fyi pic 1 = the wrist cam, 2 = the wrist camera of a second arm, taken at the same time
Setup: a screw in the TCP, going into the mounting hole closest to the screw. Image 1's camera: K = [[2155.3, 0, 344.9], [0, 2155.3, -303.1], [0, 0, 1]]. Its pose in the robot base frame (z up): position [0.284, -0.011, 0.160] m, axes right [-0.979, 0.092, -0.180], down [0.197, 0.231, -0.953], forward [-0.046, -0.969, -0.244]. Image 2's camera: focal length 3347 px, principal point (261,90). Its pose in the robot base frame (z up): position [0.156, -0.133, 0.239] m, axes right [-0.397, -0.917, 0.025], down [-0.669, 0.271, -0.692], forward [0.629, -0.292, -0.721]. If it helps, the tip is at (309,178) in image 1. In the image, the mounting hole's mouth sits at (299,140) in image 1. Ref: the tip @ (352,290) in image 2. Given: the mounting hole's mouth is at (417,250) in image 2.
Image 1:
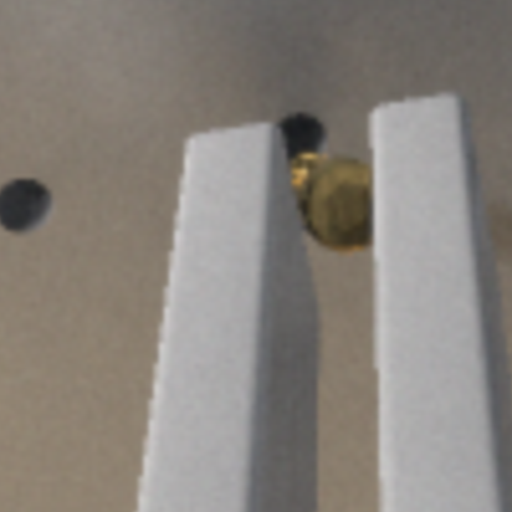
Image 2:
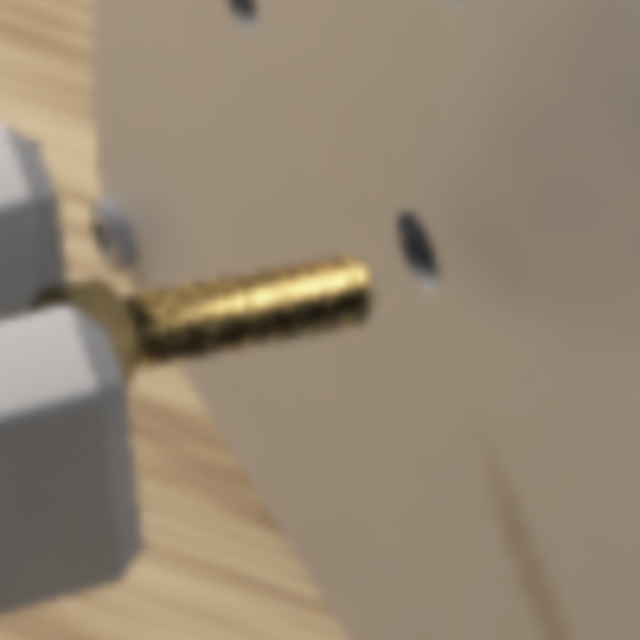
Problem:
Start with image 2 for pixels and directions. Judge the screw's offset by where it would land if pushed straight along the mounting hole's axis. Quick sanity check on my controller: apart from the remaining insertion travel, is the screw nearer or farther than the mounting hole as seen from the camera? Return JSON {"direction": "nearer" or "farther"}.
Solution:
{"direction": "farther"}
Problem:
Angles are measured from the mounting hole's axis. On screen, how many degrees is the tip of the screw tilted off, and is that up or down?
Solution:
7.6°, down
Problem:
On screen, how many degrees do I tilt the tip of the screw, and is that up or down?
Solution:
7.6°, up
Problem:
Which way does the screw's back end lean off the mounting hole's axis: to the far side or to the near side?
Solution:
Near side
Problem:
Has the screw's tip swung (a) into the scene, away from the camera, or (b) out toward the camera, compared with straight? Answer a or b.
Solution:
a
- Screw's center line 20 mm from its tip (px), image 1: (340,201)
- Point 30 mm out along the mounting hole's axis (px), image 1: (343,289)
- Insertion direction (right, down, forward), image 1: [-0.15, -0.22, 0.96]
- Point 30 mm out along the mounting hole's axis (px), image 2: (12,399)
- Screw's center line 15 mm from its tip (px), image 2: (172,325)
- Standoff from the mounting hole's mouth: 4.9 mm
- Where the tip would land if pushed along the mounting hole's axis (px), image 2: (416,267)
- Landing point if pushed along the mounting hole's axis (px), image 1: (302,156)
